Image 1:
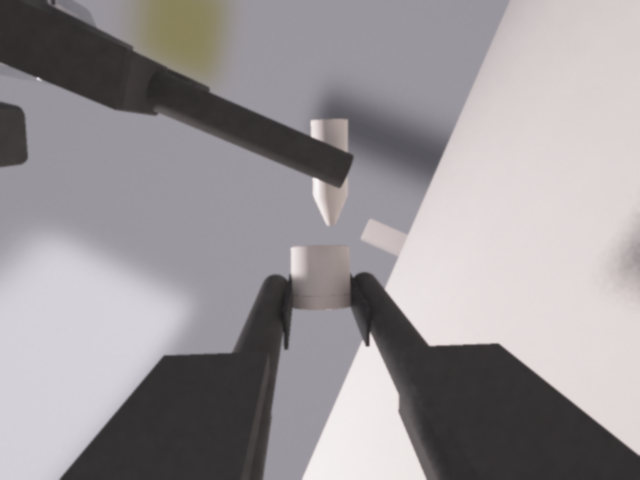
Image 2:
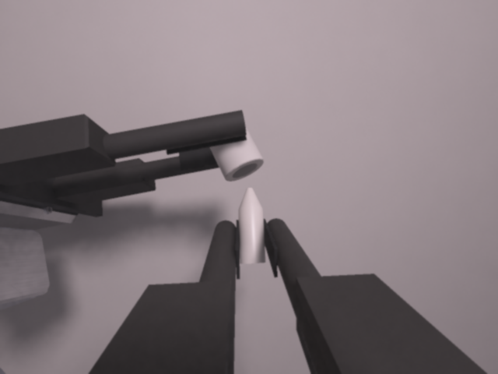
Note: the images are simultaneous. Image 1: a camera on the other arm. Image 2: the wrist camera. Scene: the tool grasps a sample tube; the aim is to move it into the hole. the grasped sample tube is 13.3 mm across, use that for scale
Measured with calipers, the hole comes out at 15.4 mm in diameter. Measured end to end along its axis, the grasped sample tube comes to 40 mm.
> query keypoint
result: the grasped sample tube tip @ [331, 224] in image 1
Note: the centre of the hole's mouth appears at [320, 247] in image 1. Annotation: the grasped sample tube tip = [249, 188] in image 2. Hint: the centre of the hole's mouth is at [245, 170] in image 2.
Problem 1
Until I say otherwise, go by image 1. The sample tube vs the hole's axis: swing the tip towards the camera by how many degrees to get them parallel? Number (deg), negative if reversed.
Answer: 23
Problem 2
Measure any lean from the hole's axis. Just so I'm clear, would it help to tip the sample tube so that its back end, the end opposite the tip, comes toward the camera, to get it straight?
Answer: No
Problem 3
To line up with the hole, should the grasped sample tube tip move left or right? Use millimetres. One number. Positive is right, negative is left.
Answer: -5
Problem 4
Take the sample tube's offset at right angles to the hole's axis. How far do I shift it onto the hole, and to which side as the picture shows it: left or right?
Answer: 5 mm to the left
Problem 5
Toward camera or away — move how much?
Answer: 1 mm away from the camera.
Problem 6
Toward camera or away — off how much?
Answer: 1 mm toward the camera.
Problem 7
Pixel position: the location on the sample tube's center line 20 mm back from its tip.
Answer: [330, 174]
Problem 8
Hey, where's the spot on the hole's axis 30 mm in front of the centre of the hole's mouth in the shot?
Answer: [318, 175]
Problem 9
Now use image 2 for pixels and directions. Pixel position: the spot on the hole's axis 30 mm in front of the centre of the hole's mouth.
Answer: [269, 220]
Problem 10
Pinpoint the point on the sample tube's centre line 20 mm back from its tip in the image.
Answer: [251, 224]
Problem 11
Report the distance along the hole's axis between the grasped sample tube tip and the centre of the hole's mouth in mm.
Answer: 9 mm
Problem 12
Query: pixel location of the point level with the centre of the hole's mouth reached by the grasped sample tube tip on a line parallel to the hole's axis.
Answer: [242, 174]
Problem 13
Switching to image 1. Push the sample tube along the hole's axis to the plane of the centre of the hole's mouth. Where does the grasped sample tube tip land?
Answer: [331, 246]
